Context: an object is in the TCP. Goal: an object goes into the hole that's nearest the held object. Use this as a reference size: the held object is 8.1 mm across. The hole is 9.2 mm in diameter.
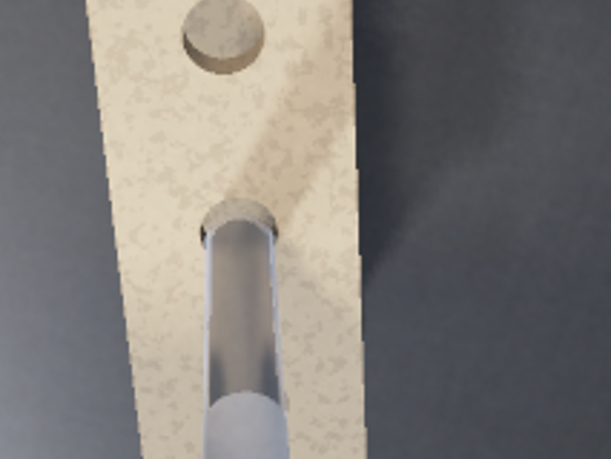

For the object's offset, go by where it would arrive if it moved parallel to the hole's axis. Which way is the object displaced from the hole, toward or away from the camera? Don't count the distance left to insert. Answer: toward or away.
away
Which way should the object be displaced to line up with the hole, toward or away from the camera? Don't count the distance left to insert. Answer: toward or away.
toward
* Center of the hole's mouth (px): [238, 232]
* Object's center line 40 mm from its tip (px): [245, 429]
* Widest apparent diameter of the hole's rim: 78 px
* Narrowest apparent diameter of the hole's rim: 70 px
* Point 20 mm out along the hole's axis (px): [241, 317]
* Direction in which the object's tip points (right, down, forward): [-0.01, -0.53, 0.85]
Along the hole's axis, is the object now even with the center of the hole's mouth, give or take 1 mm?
Yes
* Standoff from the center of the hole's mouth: 0.1 mm
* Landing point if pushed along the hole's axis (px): [239, 239]
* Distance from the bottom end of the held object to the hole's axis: 0.9 mm
